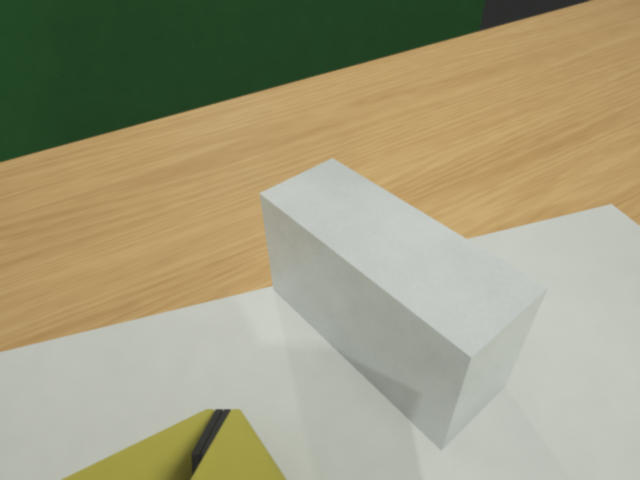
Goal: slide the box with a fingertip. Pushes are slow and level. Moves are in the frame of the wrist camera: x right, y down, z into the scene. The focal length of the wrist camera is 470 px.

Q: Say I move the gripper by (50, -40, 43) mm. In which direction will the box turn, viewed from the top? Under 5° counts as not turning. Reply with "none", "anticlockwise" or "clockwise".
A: clockwise
